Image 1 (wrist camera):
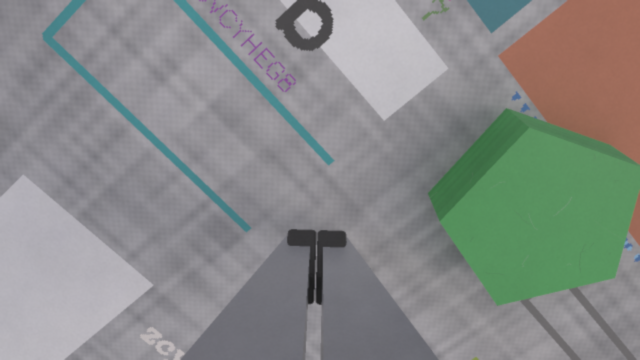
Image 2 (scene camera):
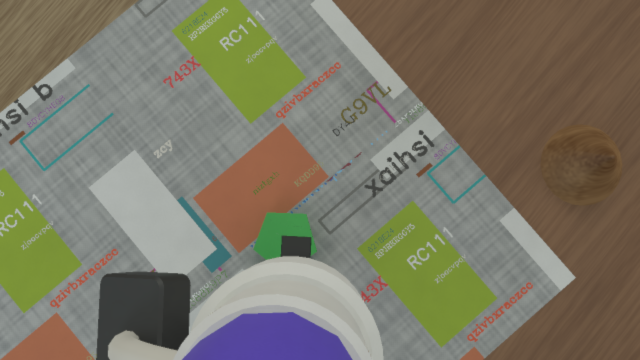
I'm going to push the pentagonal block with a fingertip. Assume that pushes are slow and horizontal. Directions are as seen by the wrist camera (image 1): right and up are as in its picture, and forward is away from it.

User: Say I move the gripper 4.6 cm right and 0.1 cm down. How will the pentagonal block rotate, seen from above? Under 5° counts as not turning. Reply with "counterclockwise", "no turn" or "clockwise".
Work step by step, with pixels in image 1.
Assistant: The push goes from (316, 243) to (513, 246).
In image 1, it goes mostly right.
The center of mass is at (532, 208).
The push's line passes below the center of mass.
Pushing right, below the center of mass, turns it counterclockwise.
Answer: counterclockwise
